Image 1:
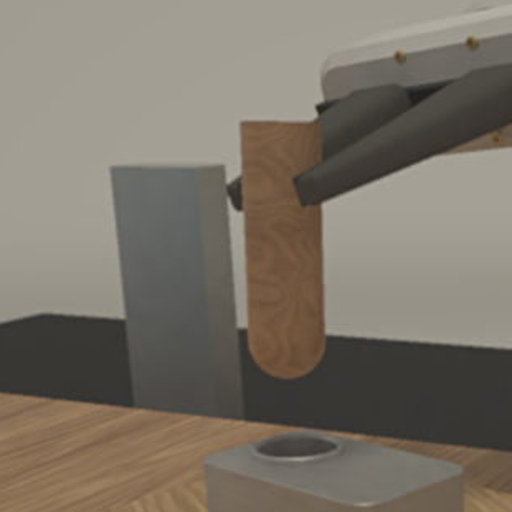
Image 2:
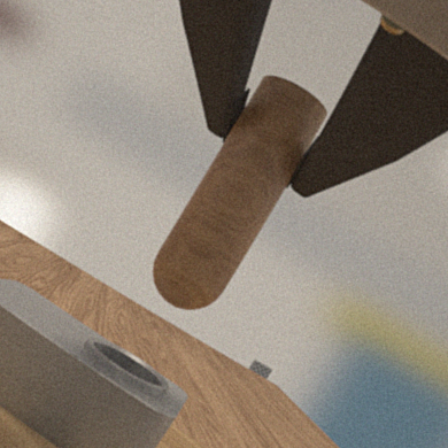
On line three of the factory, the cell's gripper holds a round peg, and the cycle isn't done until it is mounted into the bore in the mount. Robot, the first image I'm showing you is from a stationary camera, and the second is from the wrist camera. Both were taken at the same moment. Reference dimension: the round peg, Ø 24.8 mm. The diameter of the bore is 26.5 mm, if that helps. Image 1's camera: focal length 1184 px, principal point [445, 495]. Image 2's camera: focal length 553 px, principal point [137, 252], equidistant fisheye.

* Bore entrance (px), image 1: [297, 445]
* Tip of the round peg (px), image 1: [288, 376]
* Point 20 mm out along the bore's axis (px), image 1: [294, 387]
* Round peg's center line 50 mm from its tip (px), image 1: [283, 220]
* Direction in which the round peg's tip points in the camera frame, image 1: [-0.01, 0.96, 0.29]
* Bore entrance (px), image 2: [129, 361]
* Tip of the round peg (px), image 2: [171, 303]
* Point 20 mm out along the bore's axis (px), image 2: [161, 310]
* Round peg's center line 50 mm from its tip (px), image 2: [250, 172]
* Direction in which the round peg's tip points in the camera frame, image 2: [-0.52, 0.85, 0.06]
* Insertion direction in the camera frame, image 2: [-0.52, 0.85, 0.02]
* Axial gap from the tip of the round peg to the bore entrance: 23.4 mm
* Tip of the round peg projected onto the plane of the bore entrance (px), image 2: [133, 363]
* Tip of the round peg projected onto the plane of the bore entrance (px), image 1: [292, 445]
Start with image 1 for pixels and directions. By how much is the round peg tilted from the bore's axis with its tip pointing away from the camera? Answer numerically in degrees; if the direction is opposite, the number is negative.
-2
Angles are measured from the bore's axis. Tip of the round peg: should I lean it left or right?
Right.
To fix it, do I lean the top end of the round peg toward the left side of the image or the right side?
Left side
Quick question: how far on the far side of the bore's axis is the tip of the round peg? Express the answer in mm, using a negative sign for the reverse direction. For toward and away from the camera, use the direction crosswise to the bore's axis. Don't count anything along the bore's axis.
0.5
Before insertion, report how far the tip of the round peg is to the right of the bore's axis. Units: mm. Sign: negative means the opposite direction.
-1.7
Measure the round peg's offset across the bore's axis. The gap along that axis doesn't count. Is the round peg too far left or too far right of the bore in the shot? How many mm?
Left, 1.7 mm
